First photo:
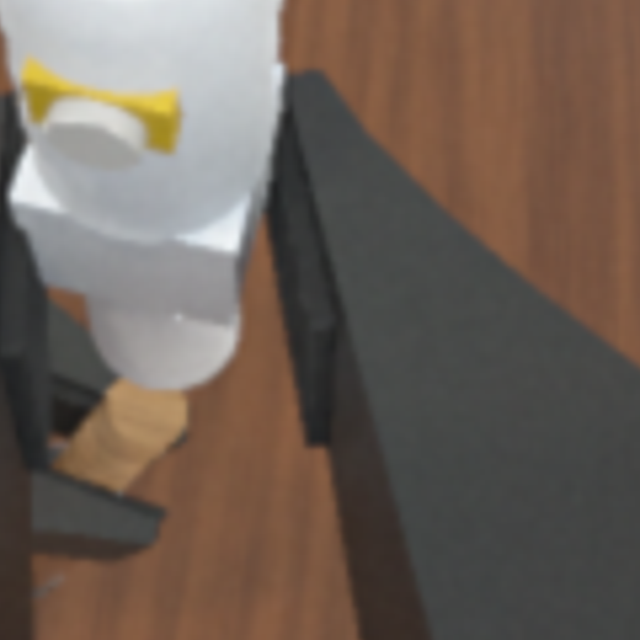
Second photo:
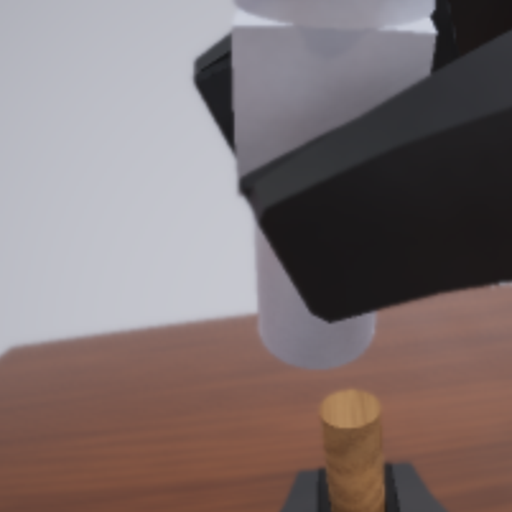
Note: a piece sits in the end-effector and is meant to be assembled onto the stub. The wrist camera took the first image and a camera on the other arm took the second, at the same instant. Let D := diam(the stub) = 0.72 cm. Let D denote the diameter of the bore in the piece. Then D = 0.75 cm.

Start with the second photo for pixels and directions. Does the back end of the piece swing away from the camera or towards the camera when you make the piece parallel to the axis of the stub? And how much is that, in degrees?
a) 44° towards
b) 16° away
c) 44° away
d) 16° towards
b

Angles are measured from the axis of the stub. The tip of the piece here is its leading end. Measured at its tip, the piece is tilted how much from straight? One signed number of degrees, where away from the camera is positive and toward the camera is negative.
+16°

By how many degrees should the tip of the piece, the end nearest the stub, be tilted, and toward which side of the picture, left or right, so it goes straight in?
5° to the right

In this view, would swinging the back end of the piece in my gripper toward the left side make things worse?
No

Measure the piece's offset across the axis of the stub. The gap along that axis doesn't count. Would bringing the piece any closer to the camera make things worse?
Yes

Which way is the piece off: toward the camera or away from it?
Toward the camera, 2.6 mm.
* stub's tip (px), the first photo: [148, 408]
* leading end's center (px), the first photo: [166, 322]
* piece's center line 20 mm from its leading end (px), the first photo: [157, 225]
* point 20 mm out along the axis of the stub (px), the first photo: [214, 334]
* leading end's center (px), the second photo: [316, 326]
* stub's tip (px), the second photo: [349, 408]
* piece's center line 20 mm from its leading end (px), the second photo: [323, 158]
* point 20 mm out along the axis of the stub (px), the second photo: [338, 252]
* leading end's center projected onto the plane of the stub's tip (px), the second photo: [326, 424]
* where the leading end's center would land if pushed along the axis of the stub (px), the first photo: [127, 371]

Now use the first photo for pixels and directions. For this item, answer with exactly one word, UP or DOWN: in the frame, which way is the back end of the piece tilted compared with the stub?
DOWN
